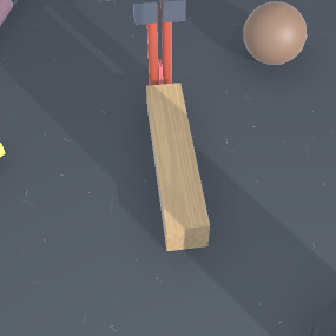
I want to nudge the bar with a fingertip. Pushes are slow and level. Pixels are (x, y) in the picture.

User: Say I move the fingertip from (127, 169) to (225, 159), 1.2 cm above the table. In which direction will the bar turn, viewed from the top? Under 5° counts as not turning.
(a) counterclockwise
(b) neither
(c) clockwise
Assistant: a
